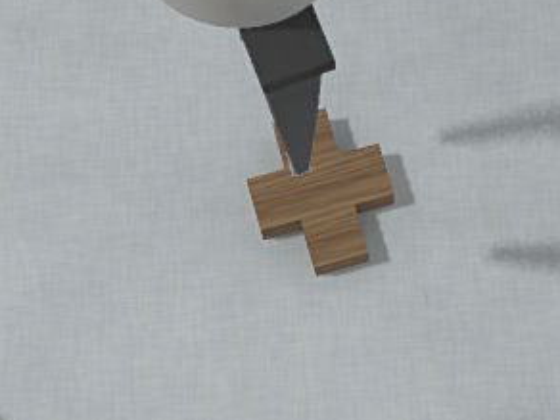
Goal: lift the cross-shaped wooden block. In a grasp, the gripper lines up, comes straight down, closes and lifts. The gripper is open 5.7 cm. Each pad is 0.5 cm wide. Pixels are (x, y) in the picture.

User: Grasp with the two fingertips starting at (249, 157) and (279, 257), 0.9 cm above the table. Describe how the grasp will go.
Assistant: It's held firmly, and lifts cleanly.
